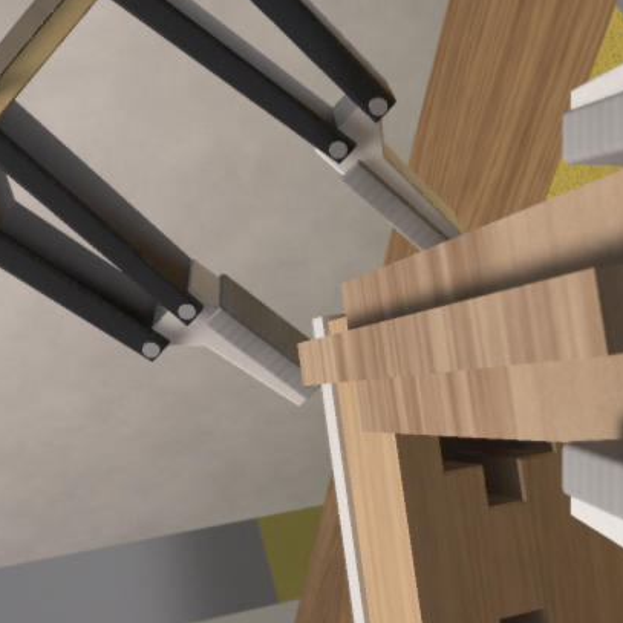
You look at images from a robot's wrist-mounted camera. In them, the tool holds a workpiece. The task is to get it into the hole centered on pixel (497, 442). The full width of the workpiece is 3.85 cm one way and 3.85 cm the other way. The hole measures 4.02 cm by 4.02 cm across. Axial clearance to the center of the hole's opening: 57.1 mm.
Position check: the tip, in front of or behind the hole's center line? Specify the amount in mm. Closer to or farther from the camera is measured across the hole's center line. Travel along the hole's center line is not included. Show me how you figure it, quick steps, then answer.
Tip at (371, 354), hole at (497, 442)
Gap along the axis ≈ 57.1 mm
Pushed straight in, it lands at (314, 363)
Its miss has a component of 181.9 px toward the viewer
Scale that way ≈ 2.92 px/mm
Offset = 181.9 / 2.92 = 62.3 mm
Final answer: 62.3 mm in front
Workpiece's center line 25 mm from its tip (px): (404, 348)
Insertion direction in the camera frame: [-0.34, 0.12, 0.93]
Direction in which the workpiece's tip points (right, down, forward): [-0.34, 0.12, 0.93]
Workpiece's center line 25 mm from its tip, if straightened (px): (404, 349)
